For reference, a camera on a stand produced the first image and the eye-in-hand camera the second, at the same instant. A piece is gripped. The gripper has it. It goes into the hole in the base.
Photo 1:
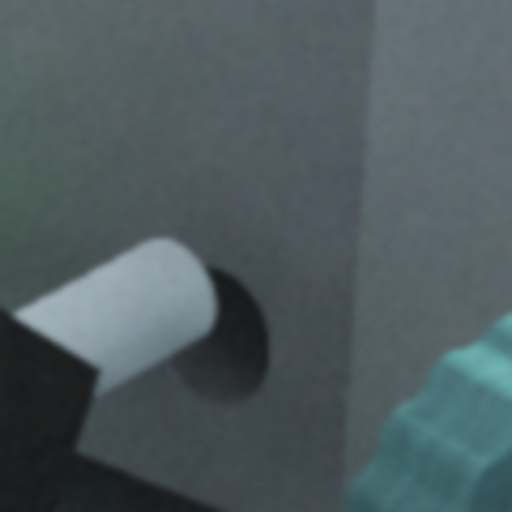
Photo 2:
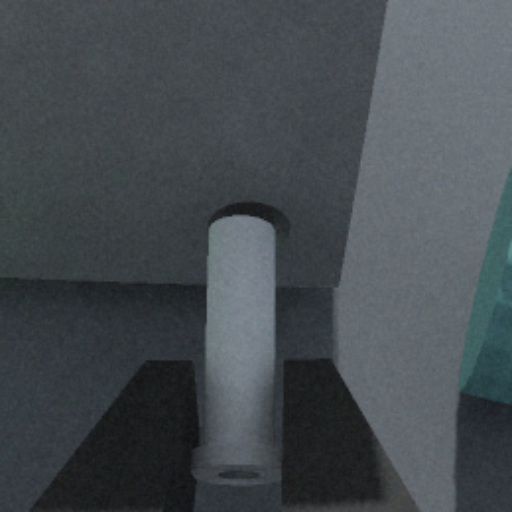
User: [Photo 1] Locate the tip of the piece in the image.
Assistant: (174, 289)
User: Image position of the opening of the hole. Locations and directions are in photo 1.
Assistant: (215, 336)
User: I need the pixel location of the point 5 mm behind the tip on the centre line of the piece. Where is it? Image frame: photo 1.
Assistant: (118, 321)
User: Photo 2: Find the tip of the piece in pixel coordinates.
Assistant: (241, 230)
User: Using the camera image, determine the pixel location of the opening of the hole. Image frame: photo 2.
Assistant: (249, 227)
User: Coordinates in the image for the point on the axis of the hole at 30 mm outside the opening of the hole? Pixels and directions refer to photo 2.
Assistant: (246, 494)
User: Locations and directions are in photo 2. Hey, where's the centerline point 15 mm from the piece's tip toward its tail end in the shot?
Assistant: (239, 371)
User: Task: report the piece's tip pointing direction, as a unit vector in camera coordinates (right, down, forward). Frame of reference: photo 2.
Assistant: [-0.02, -0.86, 0.51]
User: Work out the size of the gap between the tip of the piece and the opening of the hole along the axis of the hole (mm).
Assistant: 3 mm
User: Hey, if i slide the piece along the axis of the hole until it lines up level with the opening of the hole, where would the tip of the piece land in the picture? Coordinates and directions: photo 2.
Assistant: (242, 207)
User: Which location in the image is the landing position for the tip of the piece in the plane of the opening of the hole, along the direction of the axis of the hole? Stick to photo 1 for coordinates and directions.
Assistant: (209, 278)
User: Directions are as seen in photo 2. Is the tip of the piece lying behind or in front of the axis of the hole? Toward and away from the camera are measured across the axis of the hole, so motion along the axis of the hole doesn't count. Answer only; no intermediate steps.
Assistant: in front
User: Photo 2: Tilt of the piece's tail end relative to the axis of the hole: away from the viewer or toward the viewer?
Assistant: away
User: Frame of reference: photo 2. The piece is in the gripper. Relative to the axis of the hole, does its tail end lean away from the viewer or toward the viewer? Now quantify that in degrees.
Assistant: away, 10°
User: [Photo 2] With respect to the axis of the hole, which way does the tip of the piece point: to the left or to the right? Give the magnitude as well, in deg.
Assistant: 0°
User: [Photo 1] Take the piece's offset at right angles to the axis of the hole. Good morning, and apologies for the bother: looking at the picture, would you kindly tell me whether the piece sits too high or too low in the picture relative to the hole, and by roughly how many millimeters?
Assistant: Too high, by 3 mm
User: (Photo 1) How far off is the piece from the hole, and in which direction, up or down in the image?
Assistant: 3 mm up
